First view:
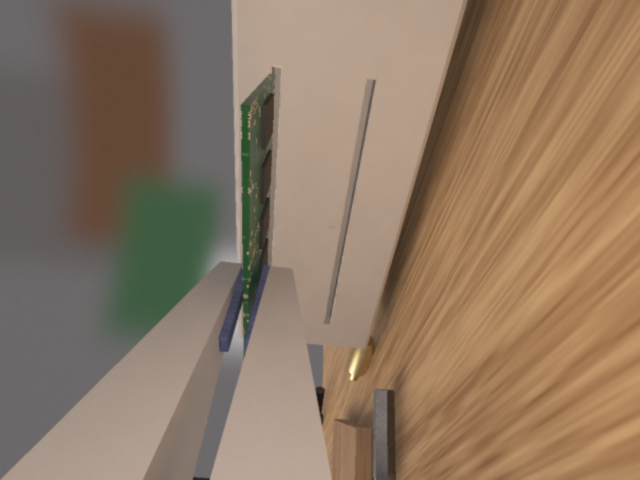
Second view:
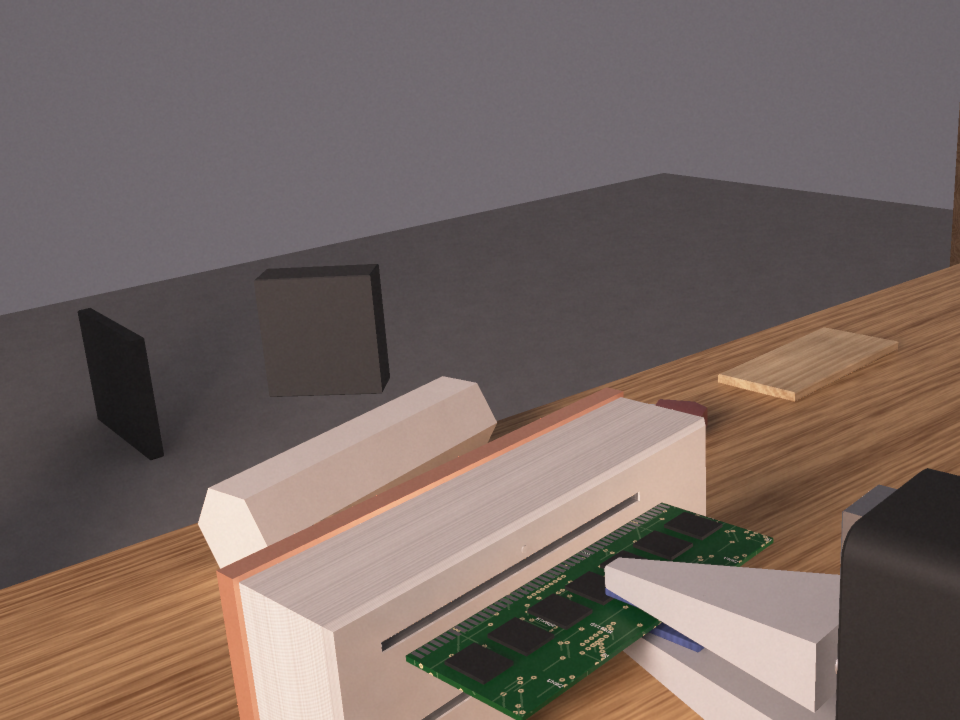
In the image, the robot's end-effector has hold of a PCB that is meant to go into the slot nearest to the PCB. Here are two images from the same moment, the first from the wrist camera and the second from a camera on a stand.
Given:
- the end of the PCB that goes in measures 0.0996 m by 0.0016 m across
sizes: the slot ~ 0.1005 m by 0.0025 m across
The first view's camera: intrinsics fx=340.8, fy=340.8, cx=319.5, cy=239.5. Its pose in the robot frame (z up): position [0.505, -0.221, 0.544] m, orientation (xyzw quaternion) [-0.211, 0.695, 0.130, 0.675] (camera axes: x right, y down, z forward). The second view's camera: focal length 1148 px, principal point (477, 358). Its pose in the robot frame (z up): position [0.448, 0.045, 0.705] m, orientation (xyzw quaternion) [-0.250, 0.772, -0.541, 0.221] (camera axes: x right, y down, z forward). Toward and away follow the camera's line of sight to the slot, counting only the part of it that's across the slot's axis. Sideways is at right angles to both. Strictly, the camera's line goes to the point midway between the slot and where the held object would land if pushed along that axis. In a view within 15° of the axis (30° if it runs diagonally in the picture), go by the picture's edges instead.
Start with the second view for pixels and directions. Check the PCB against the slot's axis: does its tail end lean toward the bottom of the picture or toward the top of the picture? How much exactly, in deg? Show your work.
Leading end at (547, 573)
30 mm back along its center line: (640, 610)
If it were straight, that would be at (640, 610)
The difference has a component of 0.6 px toward the bottom of the picture
At about 4.17 px/mm, that's 0.6 / 4.17 = 0.1 mm
Its tail end leans asin(0.1 / 30) = 0° that way
=> 0 degrees
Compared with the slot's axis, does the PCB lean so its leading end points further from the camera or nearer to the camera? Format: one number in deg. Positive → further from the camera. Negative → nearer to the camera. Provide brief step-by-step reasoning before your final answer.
If it were straight, the PCB would be seen about 54° from end-on
It's seen about 54° from end-on
Its tail end leans 54 - 54 = 0°
=> 0
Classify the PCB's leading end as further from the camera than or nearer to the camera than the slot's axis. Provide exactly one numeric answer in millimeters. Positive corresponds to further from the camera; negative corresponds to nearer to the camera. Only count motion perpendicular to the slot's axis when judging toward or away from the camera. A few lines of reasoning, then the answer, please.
The second view: leading end at (547, 573), slot at (524, 563)
The first view: leading end at (266, 233), slot at (270, 221)
Let g be the gap along the axis, d the offset away from the second view's camera, and s the offset downward in the second view
s ≈ 0.1 mm
In the second view it looks 6.3 mm out along the axis: 0.8 g + 0.61 d = 6.3
In the first view it looks 4.2 mm out along the axis: 0.52 g - 0.76 d + 0.38 s = 4.2
Solving: g = 7.9 mm, d = -0.1 mm
=> -0.1
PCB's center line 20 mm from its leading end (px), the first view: (257, 270)
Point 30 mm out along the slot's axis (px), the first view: (255, 274)
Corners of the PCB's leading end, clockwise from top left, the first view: (269, 84), (275, 84), (265, 328), (261, 327)
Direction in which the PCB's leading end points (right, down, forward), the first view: [0.01, -0.55, 0.83]
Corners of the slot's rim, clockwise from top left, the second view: (387, 639), (635, 494), (635, 502), (388, 649)
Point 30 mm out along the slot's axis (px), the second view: (615, 599)
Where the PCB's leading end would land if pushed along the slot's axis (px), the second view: (524, 564)
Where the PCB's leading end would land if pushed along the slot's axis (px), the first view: (270, 221)
